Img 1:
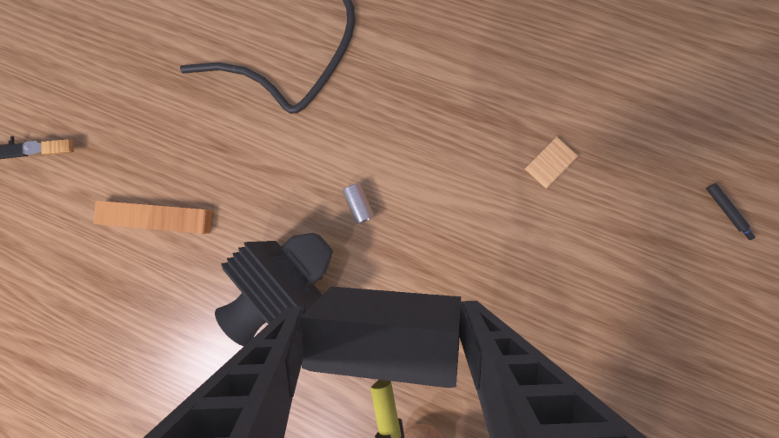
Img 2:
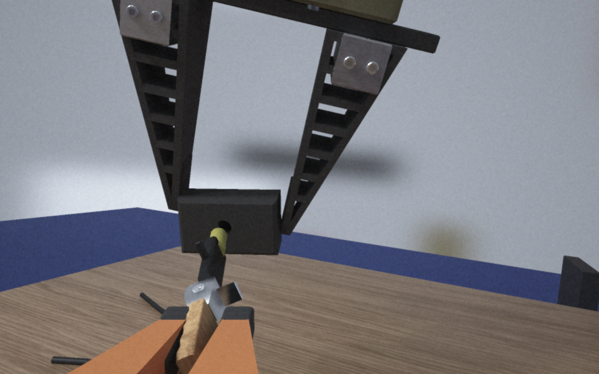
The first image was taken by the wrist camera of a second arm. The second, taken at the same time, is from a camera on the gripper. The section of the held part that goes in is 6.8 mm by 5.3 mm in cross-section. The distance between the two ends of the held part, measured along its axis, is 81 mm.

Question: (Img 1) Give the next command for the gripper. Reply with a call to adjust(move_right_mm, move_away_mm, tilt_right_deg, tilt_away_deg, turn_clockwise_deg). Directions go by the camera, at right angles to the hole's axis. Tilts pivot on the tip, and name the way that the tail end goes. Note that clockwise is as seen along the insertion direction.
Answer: adjust(0.0, 0.0, -10, 4, 21)
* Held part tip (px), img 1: (380, 383)
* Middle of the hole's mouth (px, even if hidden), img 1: (380, 359)
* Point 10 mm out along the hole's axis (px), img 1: (380, 389)
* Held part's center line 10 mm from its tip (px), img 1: (385, 413)
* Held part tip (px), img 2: (218, 235)
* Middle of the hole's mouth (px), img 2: (223, 228)
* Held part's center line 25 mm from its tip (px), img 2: (213, 261)
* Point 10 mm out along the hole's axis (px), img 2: (217, 237)
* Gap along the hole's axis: 8.0 mm
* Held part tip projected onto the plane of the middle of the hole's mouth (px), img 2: (223, 228)
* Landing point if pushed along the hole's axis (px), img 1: (380, 359)
